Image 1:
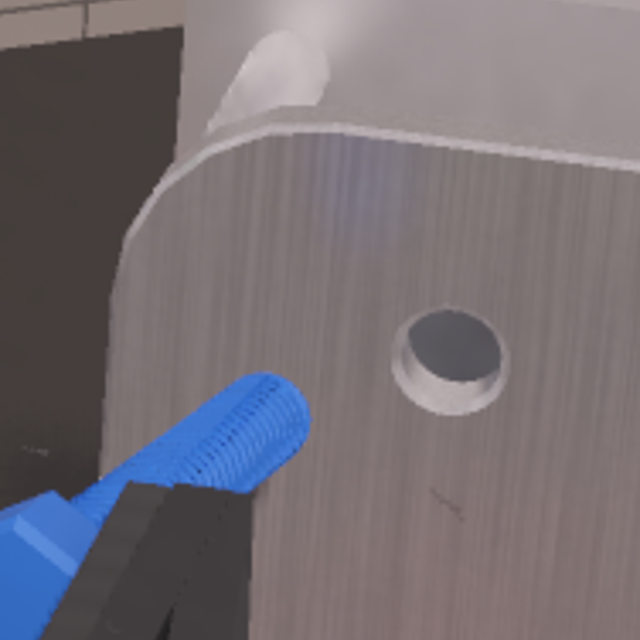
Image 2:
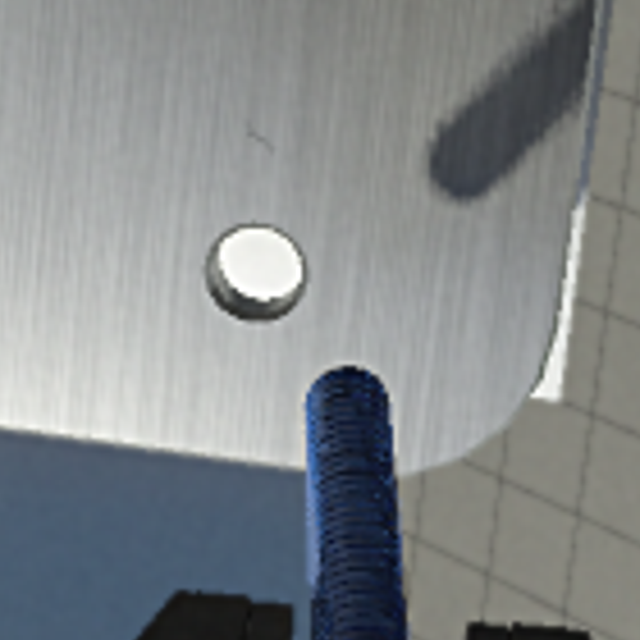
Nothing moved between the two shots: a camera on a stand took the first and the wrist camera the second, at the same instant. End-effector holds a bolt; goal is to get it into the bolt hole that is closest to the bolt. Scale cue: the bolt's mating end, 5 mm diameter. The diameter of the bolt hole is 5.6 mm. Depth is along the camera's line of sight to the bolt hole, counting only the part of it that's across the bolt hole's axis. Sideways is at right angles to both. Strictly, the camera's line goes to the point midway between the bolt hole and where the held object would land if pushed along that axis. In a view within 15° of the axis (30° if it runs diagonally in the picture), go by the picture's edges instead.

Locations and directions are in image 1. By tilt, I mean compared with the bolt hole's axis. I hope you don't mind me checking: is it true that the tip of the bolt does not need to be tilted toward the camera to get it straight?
No

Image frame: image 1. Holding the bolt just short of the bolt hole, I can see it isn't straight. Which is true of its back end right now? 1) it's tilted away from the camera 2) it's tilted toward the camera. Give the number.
2

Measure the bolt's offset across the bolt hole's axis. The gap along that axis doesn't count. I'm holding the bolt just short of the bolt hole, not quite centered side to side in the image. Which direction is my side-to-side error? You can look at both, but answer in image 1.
Leftward.

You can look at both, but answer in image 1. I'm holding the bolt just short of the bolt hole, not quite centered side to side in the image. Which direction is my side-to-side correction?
Rightward.

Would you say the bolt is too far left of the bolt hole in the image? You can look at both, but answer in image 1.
Yes

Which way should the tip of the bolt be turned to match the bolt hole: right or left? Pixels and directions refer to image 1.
Left

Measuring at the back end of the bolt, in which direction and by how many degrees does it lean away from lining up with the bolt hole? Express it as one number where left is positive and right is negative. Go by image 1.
+10°

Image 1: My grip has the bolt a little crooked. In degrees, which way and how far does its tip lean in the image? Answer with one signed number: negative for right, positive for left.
-10°
